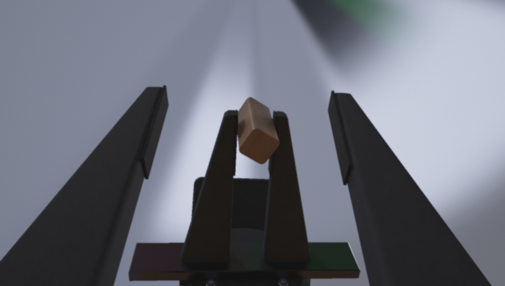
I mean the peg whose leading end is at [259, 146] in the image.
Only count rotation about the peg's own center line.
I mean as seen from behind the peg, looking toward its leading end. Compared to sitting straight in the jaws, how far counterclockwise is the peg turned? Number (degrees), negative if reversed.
31
